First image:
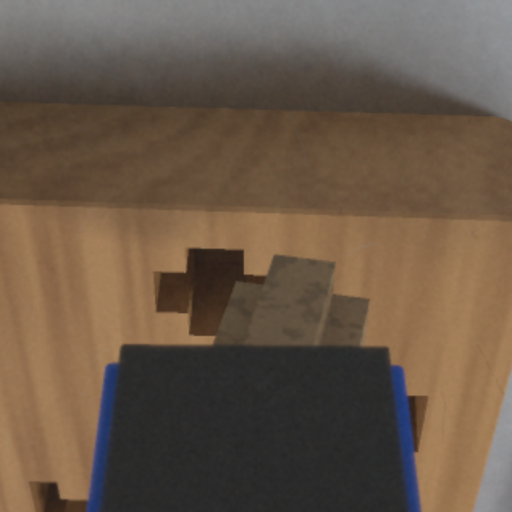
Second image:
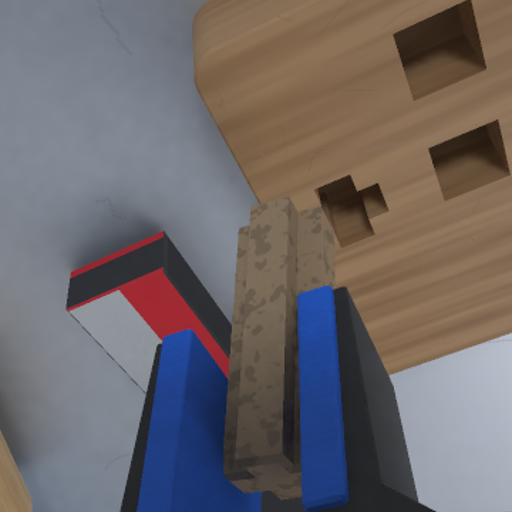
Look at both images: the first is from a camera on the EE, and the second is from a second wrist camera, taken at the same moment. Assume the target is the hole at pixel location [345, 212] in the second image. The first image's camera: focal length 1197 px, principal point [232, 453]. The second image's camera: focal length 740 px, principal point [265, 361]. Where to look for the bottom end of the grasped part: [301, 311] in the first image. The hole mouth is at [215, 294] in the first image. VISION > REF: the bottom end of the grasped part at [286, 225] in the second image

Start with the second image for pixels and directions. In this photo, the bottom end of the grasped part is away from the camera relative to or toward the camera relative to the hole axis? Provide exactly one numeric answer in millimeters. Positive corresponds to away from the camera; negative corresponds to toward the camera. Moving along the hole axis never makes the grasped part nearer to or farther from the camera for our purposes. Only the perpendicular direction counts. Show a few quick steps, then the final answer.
The second image: tip at [286, 225], hole at [345, 212]
The first image: tip at [301, 311], hole at [215, 294]
Let g be the gap along the axis, d the offset away from the second image's camera, and s the offset to the right in the second image
s ≈ -11.1 mm
In the second image it looks -0.7 mm out along the axis: 0.61 g + 0.79 d + 0.05 s = -0.7
In the first image it looks 1.0 mm out along the axis: 0.71 g - 0.07 d + 0.7 s = 1.0
Solving: g = 11.5 mm, d = -9.0 mm
Final answer: -9.0
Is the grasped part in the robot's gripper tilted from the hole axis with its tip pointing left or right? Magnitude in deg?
right, 10°
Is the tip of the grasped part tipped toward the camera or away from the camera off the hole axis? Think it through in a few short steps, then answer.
Tip at [286, 225]
30 mm back along its center line: [282, 372]
If it were straight, that would be at [308, 347]
The difference has a component of 24.1 px away from the camera
At about 4.42 px/mm, that's 24.1 / 4.42 = 5.5 mm
Its tail end leans asin(5.5 / 30) = 11° that way, so its tip points toward the camera
Final answer: toward
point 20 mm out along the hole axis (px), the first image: [204, 414]
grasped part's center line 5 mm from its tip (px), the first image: [294, 335]
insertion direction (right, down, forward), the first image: [0.05, -0.79, 0.61]
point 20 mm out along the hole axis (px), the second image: [363, 279]
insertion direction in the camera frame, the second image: [-0.09, -0.73, 0.68]
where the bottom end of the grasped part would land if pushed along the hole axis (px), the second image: [280, 188]
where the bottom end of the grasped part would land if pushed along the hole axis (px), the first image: [303, 243]
